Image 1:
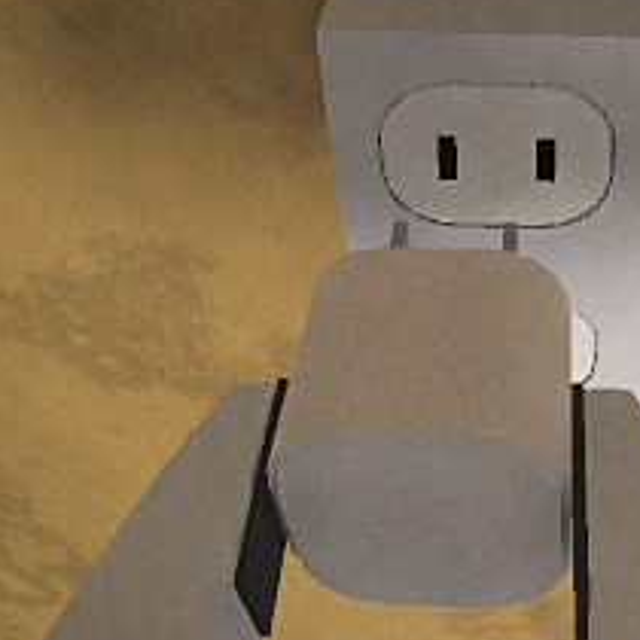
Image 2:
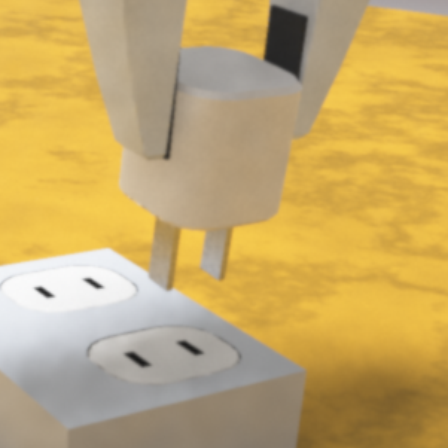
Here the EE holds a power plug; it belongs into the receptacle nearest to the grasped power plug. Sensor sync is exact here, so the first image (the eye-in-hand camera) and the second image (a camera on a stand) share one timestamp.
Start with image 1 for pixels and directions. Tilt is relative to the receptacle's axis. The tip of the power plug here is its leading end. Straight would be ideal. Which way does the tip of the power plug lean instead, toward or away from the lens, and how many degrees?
Away from the lens, 5.1°
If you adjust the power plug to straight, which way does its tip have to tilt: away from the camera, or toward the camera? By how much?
Toward the camera, 5.1 degrees
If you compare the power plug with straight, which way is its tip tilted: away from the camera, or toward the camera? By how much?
Away from the camera, 5.1 degrees
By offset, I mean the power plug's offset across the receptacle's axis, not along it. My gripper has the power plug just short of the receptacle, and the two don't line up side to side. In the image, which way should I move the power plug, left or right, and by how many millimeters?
Right, 4.0 mm
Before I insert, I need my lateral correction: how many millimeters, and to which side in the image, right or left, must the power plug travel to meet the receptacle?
4.0 mm, right
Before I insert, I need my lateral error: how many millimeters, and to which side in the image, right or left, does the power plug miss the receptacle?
4.0 mm, left
